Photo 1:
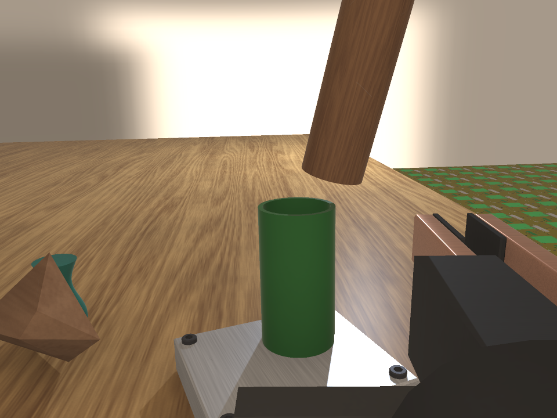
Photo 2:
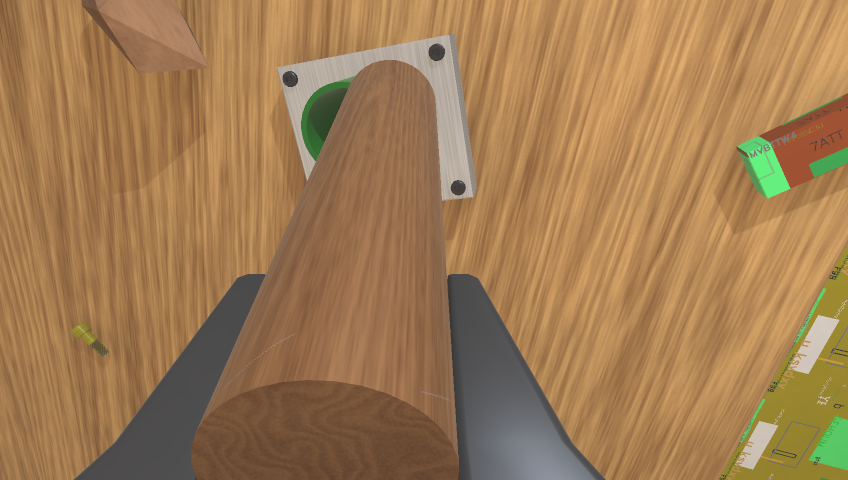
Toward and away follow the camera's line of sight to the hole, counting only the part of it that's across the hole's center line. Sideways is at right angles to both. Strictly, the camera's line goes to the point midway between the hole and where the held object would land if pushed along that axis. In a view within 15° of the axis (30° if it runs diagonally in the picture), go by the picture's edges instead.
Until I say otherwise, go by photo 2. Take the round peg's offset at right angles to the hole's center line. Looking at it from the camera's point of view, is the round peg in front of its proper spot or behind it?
front
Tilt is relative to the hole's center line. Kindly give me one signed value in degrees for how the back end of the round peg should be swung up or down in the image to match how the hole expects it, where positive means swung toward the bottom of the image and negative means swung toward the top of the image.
-13°
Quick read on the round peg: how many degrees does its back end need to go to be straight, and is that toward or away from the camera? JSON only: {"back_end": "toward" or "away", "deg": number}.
{"back_end": "away", "deg": 6}
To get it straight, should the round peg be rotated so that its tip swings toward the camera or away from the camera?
Toward the camera
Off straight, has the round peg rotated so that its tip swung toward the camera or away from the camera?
Away from the camera
